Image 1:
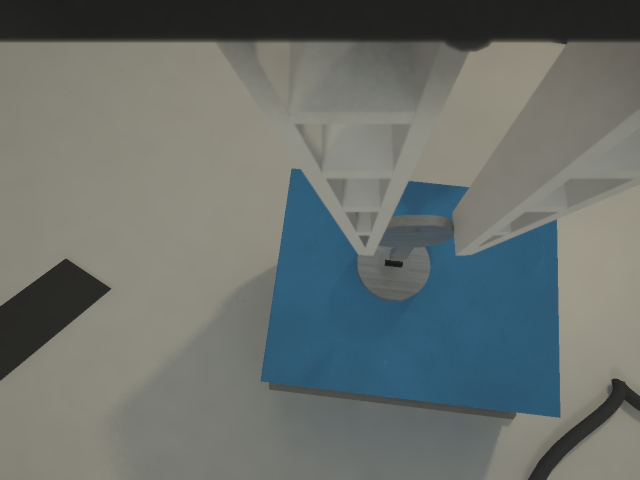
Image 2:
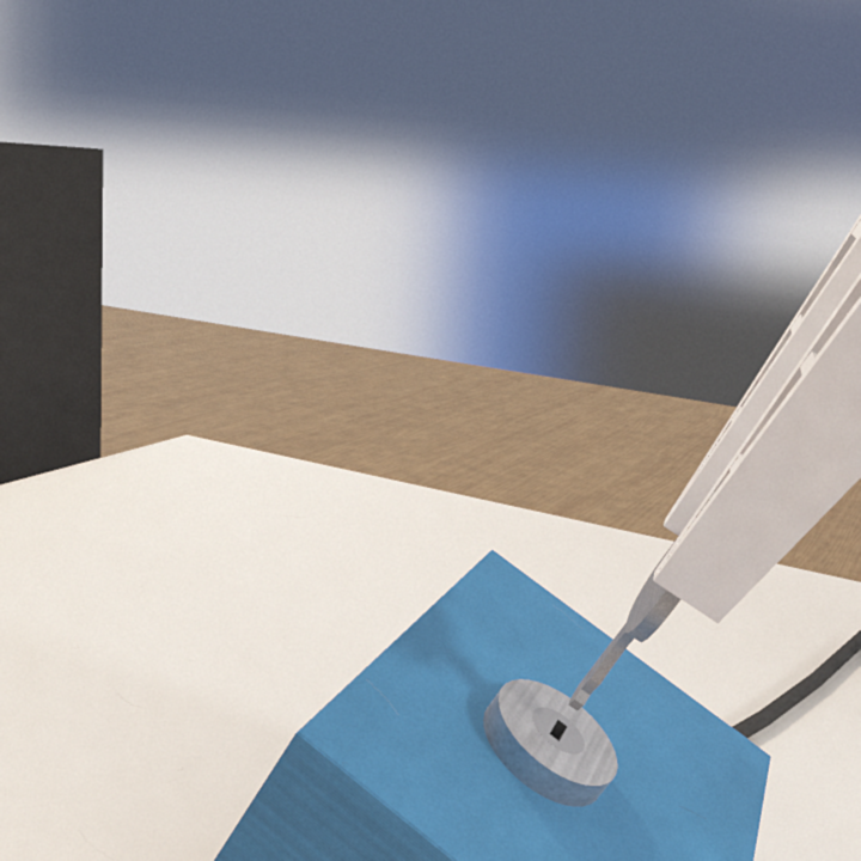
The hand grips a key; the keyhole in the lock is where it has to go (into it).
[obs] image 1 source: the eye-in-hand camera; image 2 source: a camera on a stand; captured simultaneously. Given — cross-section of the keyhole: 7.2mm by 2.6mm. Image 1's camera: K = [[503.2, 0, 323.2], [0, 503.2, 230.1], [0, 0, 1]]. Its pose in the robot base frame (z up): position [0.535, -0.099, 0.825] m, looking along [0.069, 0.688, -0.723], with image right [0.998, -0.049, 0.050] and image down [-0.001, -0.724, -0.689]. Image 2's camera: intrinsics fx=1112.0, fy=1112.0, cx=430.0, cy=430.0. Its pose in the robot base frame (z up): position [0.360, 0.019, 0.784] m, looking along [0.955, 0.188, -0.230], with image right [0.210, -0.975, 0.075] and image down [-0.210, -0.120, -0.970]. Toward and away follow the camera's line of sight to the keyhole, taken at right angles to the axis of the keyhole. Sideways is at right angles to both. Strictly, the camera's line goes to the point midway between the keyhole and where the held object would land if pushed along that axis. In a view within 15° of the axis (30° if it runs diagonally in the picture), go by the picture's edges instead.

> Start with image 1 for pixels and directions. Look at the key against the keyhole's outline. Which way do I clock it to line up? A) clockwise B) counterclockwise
A
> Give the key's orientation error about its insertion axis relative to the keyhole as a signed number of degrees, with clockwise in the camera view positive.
-7°
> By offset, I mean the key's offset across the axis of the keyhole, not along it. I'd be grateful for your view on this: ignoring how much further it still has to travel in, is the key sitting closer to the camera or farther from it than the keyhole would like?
farther
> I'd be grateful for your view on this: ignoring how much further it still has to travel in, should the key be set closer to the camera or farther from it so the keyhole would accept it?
closer
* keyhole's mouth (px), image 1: [393, 263]
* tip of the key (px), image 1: [396, 258]
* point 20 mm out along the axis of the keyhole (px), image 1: [400, 251]
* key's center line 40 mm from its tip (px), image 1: [413, 228]
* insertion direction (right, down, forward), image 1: [0.00, 0.29, 0.96]
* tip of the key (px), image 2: [573, 705]
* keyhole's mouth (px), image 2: [558, 730]
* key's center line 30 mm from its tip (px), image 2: [654, 599]
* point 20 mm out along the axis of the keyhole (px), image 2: [610, 662]
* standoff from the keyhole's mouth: 7 mm
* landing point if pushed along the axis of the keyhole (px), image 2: [556, 728]
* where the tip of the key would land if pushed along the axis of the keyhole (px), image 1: [394, 262]
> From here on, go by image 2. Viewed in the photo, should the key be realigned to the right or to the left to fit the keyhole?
Right
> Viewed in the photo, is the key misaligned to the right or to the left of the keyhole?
Left
